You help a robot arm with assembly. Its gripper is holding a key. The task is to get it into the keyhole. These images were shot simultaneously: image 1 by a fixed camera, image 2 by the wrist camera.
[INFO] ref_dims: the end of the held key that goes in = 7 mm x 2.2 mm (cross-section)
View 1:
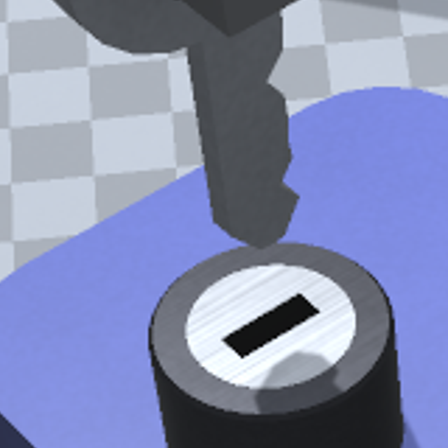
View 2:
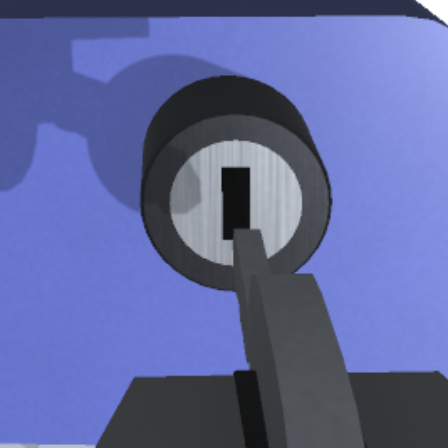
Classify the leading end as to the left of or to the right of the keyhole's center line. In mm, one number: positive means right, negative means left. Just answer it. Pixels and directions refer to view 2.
+0.1

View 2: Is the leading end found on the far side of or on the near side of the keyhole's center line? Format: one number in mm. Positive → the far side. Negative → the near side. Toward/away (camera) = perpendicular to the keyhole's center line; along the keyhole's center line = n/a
+0.6

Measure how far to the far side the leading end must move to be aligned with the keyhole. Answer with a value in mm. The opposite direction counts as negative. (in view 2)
-0.6

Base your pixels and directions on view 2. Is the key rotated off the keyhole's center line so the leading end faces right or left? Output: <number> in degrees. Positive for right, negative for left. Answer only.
0

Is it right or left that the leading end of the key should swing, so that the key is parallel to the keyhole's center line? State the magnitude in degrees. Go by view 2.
0 degrees

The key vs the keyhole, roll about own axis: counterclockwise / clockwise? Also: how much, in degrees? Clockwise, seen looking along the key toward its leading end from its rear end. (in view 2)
counterclockwise, 2 degrees

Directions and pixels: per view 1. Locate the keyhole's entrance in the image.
(271, 325)

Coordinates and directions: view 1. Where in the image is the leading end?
(264, 235)

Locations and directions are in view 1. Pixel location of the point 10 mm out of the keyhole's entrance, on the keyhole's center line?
(258, 233)

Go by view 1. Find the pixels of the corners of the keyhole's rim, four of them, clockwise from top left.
(220, 339), (299, 293), (320, 312), (242, 359)

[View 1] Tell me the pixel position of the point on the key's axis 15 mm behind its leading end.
(243, 84)

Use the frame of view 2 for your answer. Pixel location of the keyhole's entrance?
(235, 203)

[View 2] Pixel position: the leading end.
(245, 251)

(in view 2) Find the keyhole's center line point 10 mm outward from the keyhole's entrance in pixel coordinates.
(243, 249)

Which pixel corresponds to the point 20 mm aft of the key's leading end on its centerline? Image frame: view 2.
(271, 385)

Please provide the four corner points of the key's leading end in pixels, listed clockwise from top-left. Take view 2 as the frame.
(232, 240), (257, 240), (258, 262), (233, 263)

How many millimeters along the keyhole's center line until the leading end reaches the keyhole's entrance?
9.3 mm

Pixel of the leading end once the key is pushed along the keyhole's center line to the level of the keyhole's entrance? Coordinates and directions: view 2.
(237, 208)

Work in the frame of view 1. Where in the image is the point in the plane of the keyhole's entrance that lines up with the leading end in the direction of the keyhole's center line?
(275, 321)
